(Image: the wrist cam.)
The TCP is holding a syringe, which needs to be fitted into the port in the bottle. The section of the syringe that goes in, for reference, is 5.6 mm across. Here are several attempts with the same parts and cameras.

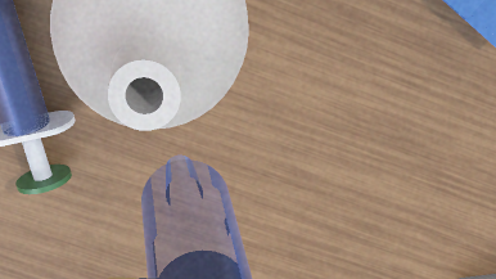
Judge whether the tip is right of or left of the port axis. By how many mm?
6.2 mm right
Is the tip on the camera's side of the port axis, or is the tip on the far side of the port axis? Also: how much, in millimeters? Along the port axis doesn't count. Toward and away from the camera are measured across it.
6.9 mm to the far side
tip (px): (179, 168)
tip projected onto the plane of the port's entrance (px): (179, 138)

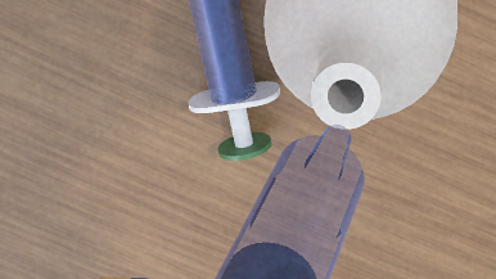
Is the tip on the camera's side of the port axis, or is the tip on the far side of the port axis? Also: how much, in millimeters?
2.1 mm to the camera's side
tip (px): (337, 138)
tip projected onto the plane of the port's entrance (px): (347, 84)

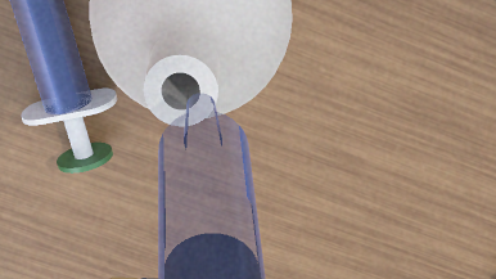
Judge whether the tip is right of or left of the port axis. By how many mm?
3.4 mm right
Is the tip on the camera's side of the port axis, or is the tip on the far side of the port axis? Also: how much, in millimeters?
1.5 mm to the camera's side
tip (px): (200, 106)
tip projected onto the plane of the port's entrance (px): (202, 85)
